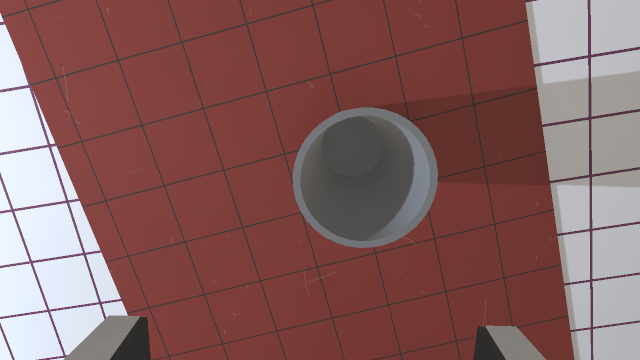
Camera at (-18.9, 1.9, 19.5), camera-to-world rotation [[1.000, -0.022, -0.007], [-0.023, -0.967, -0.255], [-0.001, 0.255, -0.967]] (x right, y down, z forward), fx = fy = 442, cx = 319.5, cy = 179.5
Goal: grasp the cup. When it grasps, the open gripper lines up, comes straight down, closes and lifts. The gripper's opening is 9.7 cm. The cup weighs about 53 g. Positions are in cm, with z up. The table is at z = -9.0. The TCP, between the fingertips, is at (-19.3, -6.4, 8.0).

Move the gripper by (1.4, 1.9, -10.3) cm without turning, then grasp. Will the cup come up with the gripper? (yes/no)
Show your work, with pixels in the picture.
Open fingertips: (248, 188) and (437, 193)
Their height above the table: 6.6 cm
Way in: clear.
The fingers overlap it by 2.3 cm from their tips.
Width at the pads: 6.5 cm
Once gripped, the pads press on it head-on.
Weight: about 53 g
Center of mass: (357, 159), 1.2 cm horizontally from the middle of where it's gripped
The pads can hold that.
Answer: yes
